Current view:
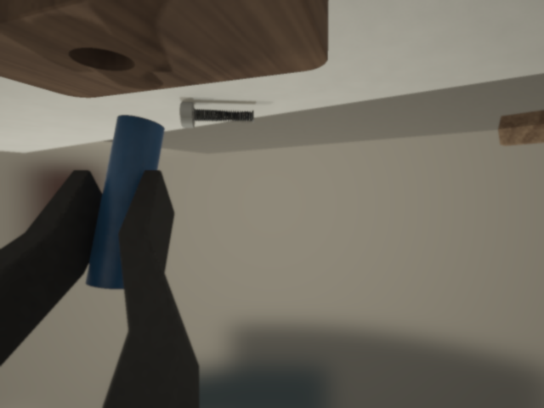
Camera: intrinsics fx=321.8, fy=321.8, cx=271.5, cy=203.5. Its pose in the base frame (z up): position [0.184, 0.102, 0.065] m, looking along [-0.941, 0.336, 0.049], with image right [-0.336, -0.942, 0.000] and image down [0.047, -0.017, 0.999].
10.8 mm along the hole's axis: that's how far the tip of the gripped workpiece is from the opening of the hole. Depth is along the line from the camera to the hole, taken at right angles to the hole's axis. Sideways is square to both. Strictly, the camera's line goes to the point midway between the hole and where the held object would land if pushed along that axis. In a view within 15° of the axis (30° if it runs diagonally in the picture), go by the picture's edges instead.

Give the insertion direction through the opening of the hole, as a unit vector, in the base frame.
[0.00, 0.00, -1.00]
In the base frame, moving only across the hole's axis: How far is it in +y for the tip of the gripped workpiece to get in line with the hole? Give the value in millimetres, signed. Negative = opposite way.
-6.7
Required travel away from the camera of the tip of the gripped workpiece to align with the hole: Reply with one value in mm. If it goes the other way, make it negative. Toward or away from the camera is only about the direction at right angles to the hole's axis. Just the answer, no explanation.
-19.2
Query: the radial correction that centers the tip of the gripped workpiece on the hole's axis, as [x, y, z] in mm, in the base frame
[20.1, -6.7, 0.0]
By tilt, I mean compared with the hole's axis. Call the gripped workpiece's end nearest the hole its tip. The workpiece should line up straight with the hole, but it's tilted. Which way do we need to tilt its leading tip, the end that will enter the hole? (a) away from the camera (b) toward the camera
b
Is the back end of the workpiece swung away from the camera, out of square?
No
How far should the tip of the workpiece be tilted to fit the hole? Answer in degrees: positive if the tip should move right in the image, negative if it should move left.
-11°
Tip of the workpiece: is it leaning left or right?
Right.
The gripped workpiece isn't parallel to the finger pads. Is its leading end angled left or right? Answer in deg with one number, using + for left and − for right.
-8
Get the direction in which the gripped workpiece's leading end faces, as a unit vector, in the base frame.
[-0.18, -0.08, -0.98]
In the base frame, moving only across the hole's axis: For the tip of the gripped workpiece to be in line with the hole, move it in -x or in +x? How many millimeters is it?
20.1 mm +x
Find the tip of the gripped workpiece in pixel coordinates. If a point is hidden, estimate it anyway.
[141, 123]
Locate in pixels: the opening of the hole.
[103, 60]
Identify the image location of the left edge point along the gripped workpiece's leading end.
[117, 117]
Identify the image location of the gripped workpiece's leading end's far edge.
[140, 128]
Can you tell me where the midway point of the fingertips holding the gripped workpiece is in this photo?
[127, 193]
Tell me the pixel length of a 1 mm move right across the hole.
4.7
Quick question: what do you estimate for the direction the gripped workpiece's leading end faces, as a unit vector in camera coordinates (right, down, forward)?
[0.14, -0.99, 0.09]
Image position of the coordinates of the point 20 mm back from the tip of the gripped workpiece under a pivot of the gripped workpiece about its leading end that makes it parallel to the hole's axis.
[142, 188]
